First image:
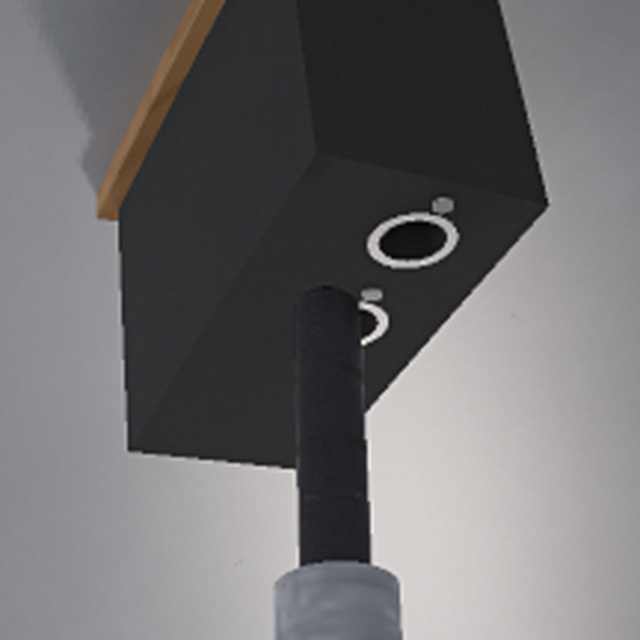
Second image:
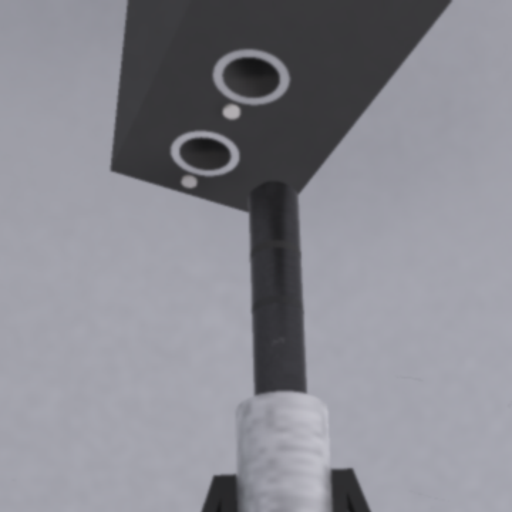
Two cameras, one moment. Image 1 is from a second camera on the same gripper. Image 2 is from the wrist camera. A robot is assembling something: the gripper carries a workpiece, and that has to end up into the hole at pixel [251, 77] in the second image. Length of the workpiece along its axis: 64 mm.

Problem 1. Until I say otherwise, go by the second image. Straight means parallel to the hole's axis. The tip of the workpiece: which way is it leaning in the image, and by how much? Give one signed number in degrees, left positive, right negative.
4°

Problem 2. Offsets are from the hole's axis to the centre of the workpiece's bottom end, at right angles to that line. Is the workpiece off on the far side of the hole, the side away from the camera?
Yes

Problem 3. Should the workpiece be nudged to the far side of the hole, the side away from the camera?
No

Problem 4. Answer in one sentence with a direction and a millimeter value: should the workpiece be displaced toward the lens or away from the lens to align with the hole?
It should be displaced 13 mm toward the lens.

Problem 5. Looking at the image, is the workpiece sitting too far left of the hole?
No

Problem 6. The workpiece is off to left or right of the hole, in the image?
Right

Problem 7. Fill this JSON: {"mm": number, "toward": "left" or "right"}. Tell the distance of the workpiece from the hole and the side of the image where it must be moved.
{"mm": 3, "toward": "left"}
